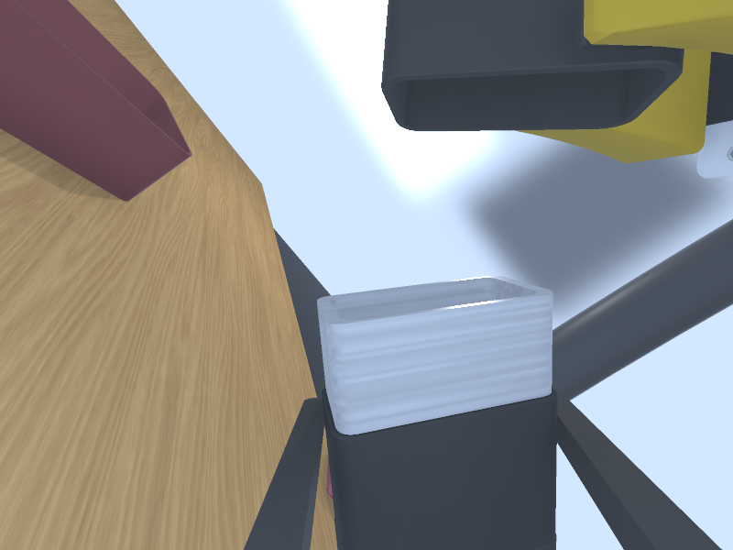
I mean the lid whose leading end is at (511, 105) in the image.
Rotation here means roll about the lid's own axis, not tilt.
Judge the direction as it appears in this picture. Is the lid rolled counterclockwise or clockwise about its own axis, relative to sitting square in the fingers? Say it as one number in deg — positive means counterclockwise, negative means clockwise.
29

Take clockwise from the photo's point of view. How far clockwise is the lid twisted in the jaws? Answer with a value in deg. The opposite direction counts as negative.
-29

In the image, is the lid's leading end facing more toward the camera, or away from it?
toward

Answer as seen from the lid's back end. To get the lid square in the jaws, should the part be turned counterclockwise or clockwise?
counterclockwise
